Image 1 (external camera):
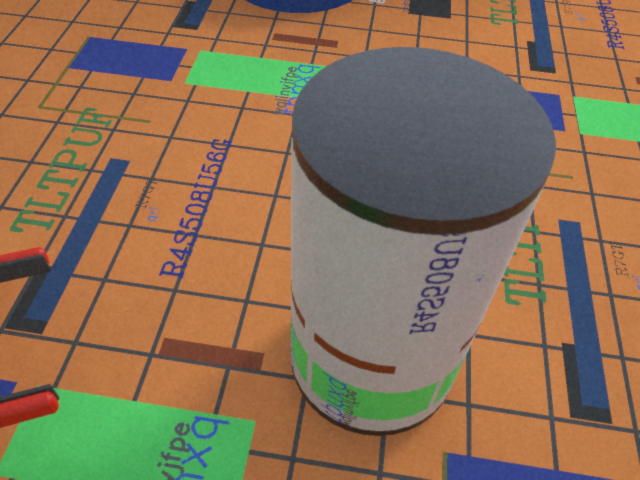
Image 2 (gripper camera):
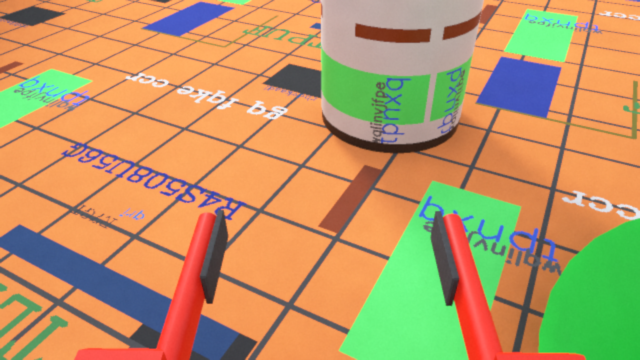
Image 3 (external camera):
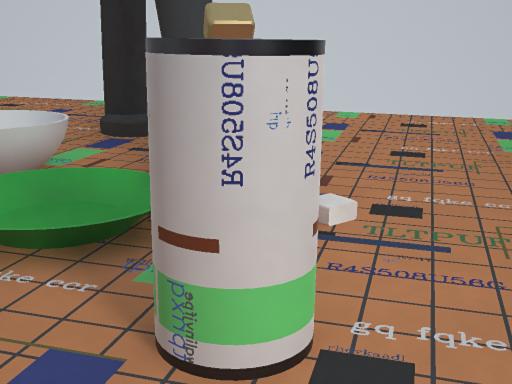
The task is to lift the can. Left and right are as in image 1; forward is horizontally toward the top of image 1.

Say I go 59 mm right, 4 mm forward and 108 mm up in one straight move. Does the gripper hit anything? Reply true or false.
false
